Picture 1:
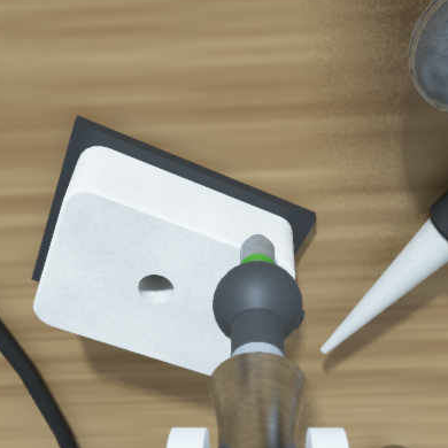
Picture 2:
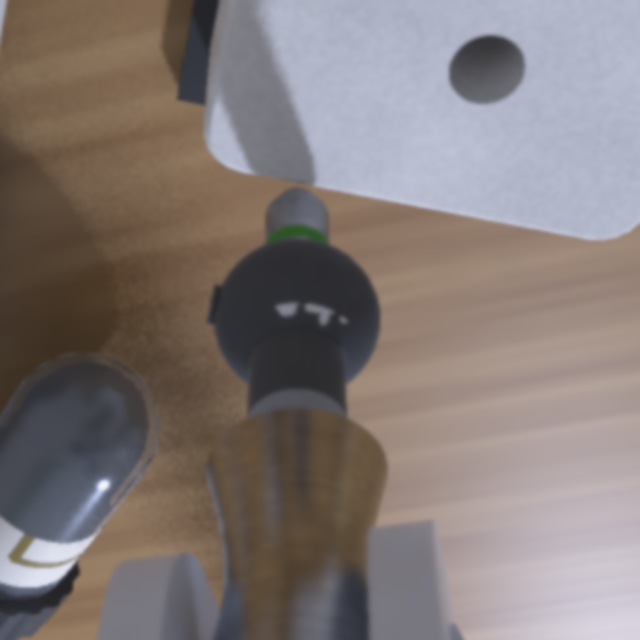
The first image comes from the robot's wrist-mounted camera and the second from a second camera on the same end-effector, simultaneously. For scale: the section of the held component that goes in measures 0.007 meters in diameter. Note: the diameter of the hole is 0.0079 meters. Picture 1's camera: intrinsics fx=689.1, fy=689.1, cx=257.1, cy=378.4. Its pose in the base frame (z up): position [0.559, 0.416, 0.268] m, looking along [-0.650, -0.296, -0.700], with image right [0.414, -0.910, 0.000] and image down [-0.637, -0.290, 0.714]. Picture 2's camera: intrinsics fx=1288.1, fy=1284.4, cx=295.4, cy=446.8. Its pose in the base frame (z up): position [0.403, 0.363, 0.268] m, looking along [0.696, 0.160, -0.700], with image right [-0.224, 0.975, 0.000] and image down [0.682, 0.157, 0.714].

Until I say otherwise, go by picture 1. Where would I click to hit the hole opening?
[156, 288]
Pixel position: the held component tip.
[257, 243]
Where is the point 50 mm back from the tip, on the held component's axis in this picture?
[257, 427]
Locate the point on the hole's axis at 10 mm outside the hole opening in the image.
[151, 318]
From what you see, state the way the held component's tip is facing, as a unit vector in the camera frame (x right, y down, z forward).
[0.00, -0.71, 0.70]
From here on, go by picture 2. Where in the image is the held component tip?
[297, 203]
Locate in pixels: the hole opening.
[486, 70]
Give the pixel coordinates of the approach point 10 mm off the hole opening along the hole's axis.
[497, 122]
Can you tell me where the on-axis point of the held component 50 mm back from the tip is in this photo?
[297, 548]
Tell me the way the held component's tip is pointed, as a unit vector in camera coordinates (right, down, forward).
[0.00, -0.71, 0.70]
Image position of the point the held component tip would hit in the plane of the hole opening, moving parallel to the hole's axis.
[297, 203]
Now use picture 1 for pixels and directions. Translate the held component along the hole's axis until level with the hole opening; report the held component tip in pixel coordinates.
[257, 242]
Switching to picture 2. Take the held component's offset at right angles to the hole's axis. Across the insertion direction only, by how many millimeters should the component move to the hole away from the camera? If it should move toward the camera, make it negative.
-13.6 mm
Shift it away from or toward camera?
Toward
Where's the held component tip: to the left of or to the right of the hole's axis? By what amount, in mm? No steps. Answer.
Left, 21.4 mm
